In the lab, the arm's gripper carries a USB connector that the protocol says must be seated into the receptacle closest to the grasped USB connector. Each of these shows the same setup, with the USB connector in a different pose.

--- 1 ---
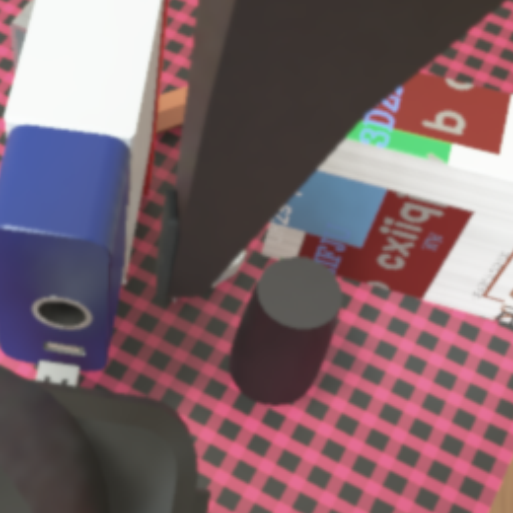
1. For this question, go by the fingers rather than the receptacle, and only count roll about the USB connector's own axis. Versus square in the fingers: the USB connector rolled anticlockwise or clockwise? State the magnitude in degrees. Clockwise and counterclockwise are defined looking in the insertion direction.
0°
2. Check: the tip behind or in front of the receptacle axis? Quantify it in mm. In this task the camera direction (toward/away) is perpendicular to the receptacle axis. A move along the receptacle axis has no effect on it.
0 mm
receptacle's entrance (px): [63, 348]
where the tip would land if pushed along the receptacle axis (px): [63, 348]

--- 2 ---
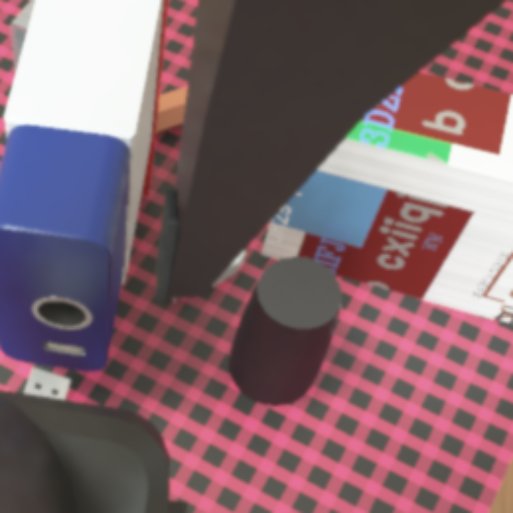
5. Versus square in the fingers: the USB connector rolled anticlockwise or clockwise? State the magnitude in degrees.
10° clockwise
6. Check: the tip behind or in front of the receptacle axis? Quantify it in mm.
1 mm in front
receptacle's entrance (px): [63, 348]
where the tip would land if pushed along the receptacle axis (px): [57, 345]

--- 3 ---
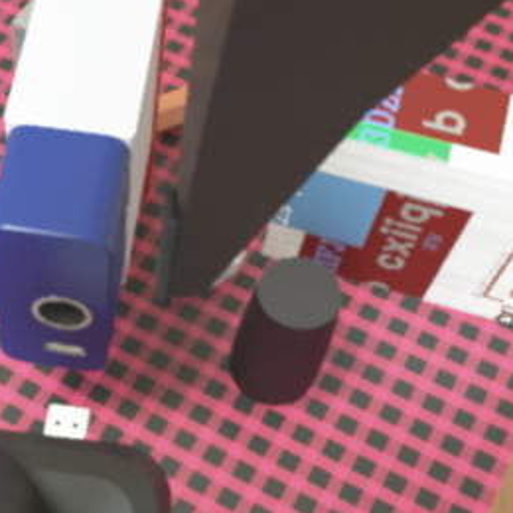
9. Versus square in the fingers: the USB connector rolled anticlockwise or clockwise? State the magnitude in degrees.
0°
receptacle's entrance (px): [63, 348]
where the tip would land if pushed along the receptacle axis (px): [82, 351]

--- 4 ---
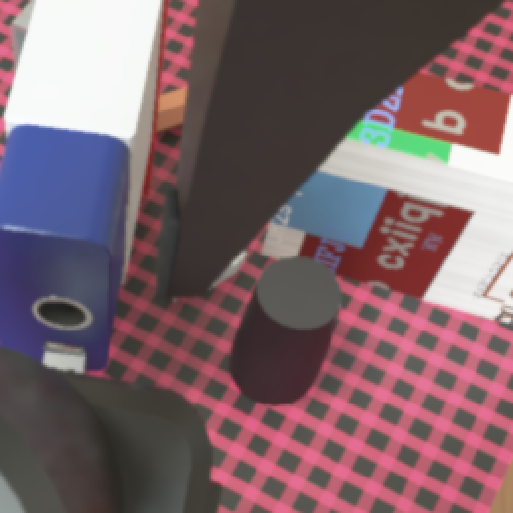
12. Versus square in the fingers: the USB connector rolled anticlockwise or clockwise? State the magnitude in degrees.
0°
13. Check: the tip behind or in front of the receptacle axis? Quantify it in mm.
1 mm in front
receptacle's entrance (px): [63, 348]
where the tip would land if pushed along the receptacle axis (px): [67, 347]

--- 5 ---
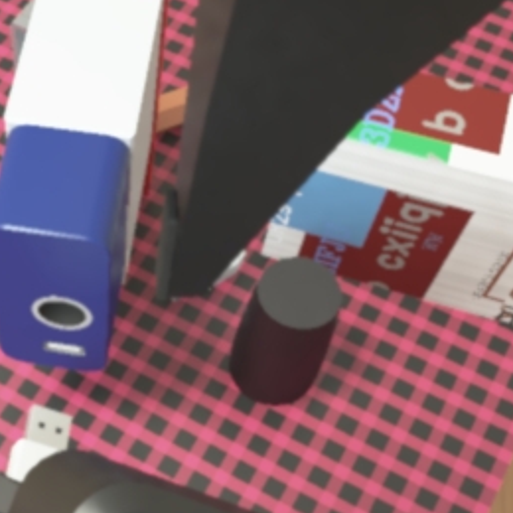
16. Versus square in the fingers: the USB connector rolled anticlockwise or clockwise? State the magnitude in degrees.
6° anticlockwise
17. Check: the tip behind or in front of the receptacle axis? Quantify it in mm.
5 mm in front
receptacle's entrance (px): [63, 348]
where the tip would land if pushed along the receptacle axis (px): [65, 341]

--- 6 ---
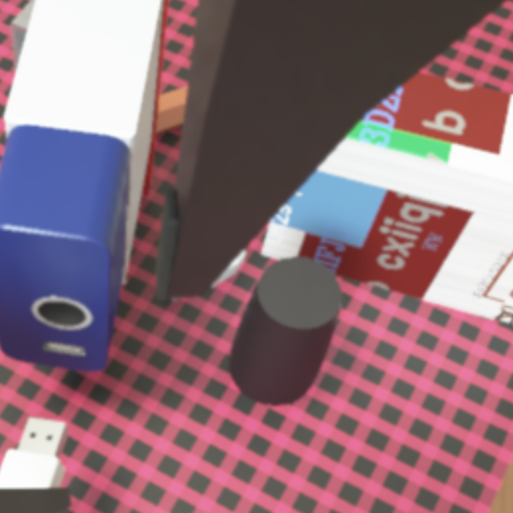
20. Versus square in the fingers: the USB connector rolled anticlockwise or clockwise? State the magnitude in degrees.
24° clockwise
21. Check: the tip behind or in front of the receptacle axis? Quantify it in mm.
3 mm behind
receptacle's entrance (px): [63, 348]
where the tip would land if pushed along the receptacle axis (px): [63, 353]

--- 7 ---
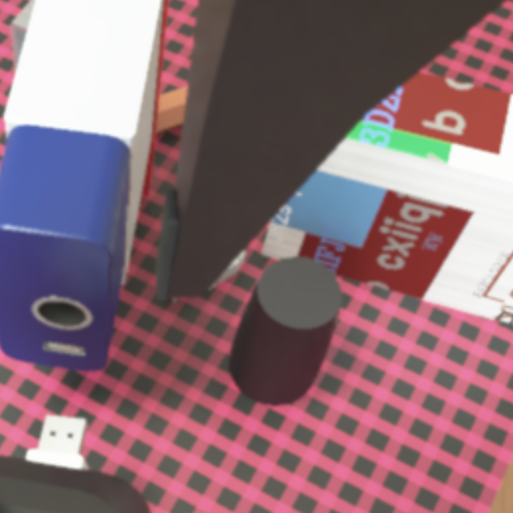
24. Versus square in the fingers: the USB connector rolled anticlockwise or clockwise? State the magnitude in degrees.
7° anticlockwise
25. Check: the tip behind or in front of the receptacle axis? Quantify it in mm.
3 mm in front
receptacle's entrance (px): [63, 348]
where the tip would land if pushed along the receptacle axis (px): [82, 348]

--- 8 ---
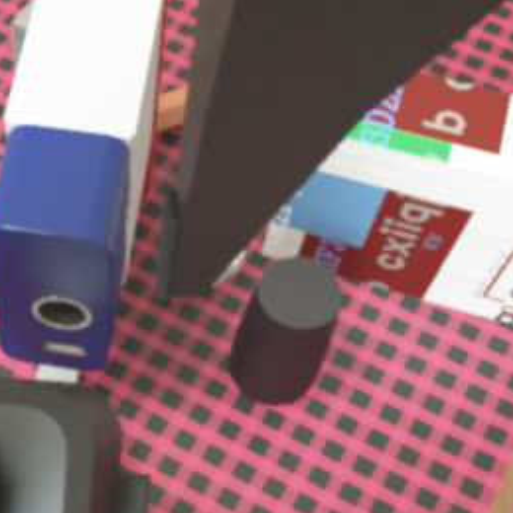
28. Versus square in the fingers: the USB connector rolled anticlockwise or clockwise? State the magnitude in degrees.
9° clockwise
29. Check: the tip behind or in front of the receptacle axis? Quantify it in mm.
0 mm
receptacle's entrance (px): [63, 348]
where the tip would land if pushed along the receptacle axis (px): [63, 348]
